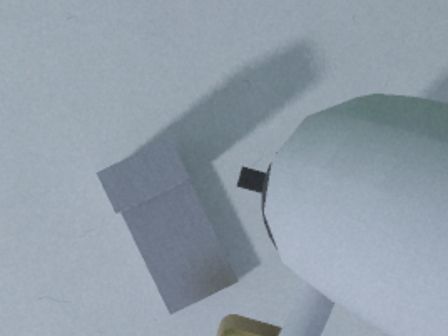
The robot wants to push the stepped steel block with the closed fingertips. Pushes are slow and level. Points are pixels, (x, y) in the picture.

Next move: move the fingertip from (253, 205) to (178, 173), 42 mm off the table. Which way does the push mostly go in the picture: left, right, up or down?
left

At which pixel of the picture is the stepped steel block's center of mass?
(156, 200)

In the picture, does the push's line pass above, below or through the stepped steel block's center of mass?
Above it

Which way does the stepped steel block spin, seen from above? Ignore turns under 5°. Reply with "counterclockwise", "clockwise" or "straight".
counterclockwise
